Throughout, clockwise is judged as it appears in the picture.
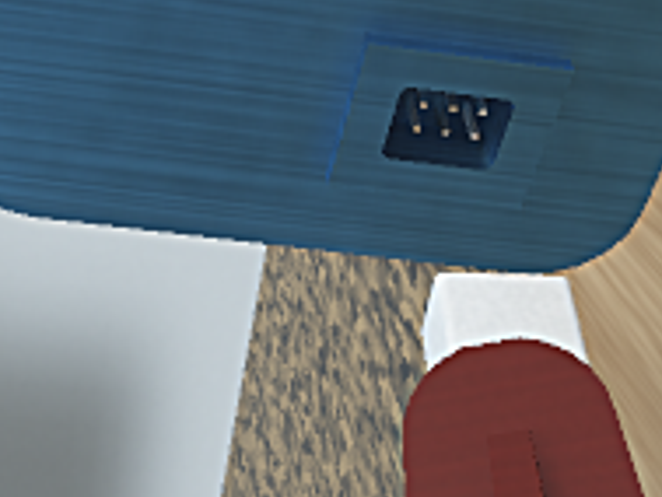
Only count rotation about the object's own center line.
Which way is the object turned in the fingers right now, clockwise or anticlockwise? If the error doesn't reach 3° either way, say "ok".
clockwise

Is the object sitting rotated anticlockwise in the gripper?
no
